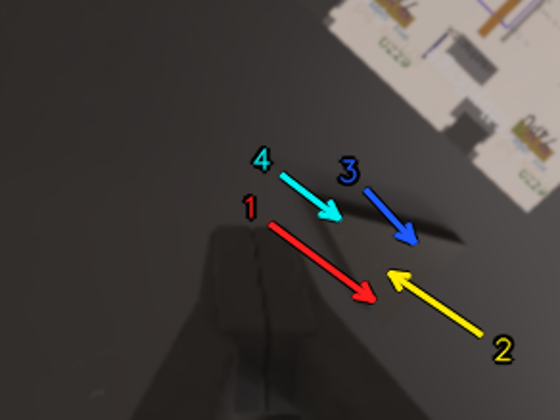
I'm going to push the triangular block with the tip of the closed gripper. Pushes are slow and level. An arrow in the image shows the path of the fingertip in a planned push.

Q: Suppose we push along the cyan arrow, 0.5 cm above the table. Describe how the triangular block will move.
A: It slides along with almost no turn.

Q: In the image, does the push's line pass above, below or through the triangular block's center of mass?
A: Through it

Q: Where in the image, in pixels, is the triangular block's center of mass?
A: (384, 254)

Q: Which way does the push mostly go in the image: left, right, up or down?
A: right

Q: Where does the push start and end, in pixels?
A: From (282, 175) to (338, 217)
